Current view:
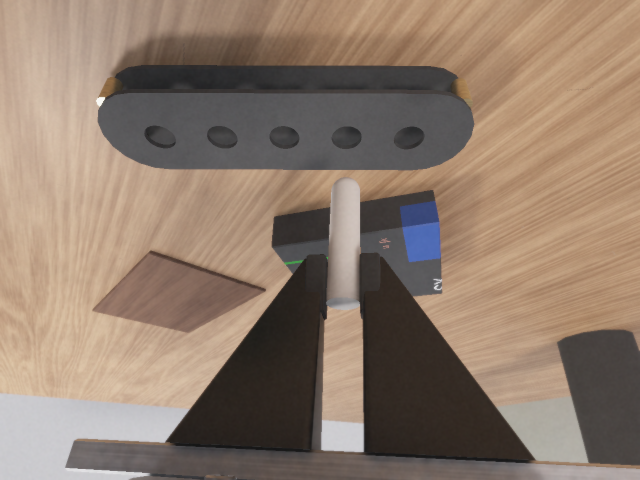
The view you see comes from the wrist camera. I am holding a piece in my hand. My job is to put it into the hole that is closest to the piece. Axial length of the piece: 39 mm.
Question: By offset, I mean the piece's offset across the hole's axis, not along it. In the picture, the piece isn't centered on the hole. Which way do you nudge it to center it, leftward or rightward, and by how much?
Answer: Rightward, 1 mm

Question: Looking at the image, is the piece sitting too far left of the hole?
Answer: Yes

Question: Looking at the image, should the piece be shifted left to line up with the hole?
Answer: No

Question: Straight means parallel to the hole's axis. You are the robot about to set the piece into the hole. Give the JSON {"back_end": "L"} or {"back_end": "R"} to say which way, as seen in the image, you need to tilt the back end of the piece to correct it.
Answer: {"back_end": "R"}

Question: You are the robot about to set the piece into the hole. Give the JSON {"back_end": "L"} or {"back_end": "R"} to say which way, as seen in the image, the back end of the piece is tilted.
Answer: {"back_end": "L"}

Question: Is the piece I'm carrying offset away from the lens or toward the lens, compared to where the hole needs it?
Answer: It's offset toward the lens.
